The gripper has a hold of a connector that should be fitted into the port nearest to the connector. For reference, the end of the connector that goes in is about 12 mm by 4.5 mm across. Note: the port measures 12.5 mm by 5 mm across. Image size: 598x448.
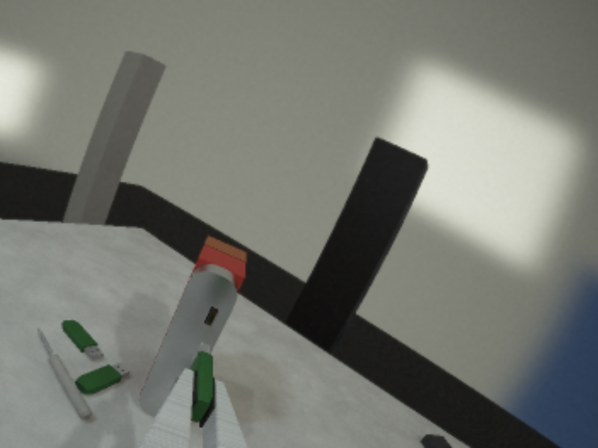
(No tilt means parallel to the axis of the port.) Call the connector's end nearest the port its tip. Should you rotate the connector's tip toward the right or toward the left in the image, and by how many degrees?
Toward the right, 6°
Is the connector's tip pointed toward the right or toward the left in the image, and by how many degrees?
Toward the left, 6°
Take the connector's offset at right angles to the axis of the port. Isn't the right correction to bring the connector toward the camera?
Yes
